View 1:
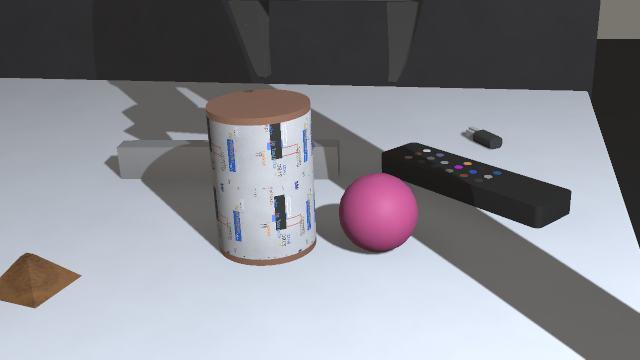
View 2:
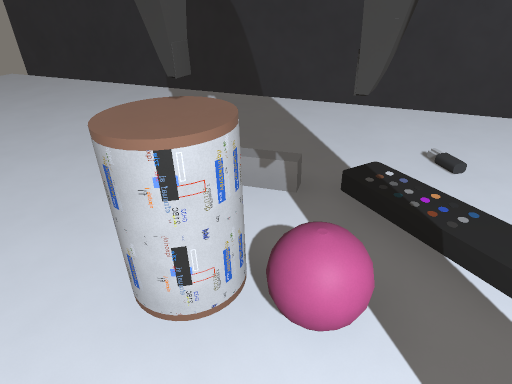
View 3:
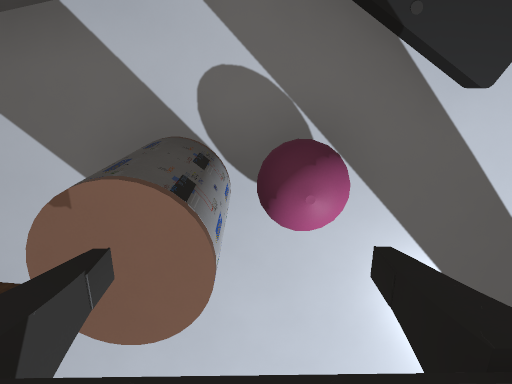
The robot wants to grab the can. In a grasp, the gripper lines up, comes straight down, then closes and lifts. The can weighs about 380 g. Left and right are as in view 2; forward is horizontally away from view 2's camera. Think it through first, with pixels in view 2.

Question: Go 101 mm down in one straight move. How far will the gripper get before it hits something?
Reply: Path of the gripper's tip: (260, 83) to (263, 257)
Height above the table: 127 mm to 25 mm
After 18 mm, a finger hits the can at (180, 112).
Answer: About 18 mm
